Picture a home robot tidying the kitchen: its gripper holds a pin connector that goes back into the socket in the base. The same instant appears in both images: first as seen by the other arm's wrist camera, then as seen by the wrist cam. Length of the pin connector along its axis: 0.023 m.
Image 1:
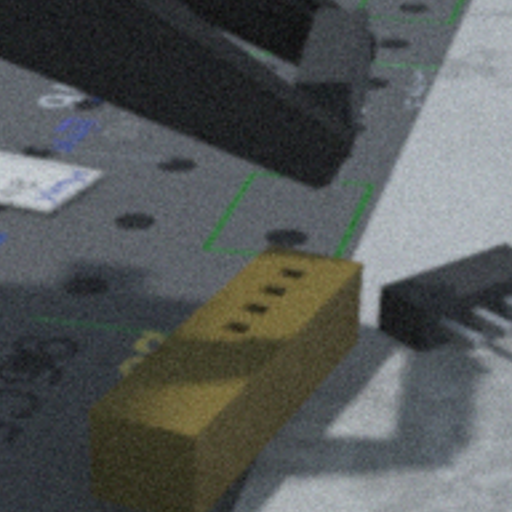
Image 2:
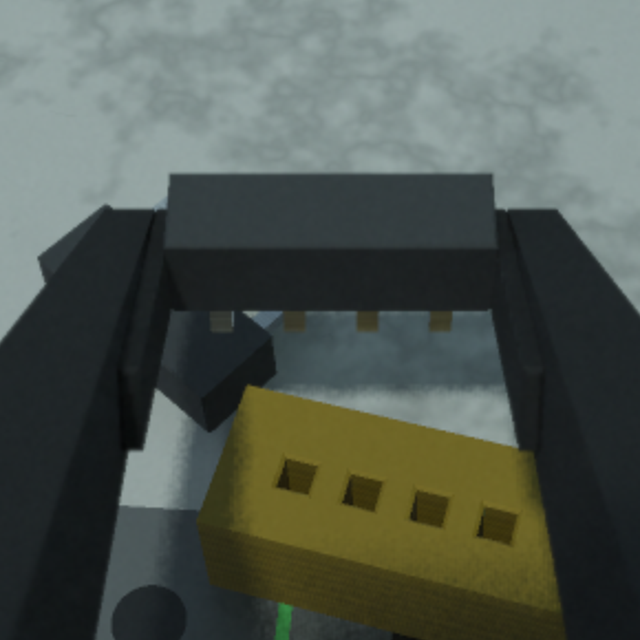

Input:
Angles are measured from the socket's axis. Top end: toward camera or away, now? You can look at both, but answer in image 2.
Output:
toward

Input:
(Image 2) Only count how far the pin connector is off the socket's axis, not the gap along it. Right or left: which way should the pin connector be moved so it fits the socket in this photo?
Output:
right

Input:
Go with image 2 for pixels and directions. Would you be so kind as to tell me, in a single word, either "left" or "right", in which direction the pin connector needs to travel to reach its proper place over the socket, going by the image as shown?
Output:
right

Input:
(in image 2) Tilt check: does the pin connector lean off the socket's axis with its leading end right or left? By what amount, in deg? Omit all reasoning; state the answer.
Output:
Left, 2°

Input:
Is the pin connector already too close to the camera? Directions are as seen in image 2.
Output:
No

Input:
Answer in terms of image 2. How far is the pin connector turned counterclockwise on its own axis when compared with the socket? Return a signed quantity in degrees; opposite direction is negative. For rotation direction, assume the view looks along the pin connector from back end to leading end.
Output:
+16
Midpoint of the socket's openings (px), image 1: [265, 298]
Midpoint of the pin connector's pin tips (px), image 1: [335, 173]
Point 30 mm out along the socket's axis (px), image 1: [271, 132]
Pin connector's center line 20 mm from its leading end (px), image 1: [333, 58]
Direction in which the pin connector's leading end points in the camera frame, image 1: [0.09, 0.79, 0.61]
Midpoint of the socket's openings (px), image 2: [395, 498]
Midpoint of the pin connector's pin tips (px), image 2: [331, 322]
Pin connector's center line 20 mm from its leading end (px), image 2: [331, 222]
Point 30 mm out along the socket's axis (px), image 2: [391, 356]
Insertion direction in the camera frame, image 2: [0.04, 0.67, 0.74]
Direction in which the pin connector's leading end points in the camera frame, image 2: [0.00, 0.62, 0.79]
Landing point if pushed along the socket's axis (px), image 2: [338, 420]
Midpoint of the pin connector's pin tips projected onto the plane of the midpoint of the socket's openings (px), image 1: [328, 286]

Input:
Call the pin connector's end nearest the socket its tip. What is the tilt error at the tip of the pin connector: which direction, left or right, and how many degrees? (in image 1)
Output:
Right, 4°

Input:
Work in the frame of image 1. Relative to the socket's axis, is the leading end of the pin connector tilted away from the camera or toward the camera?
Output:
Away

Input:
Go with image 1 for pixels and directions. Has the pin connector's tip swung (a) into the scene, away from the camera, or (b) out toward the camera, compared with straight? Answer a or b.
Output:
a
